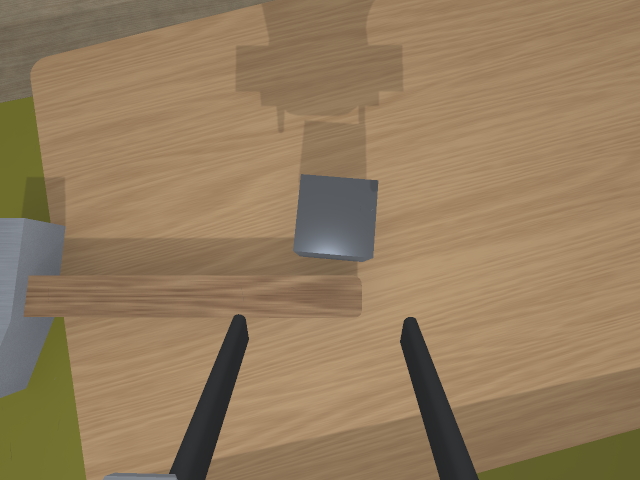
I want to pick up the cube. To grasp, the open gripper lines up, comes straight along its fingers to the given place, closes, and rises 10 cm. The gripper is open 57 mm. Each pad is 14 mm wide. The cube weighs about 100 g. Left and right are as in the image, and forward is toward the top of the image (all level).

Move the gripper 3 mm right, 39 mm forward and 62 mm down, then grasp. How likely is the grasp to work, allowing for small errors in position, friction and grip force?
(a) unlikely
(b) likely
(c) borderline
c
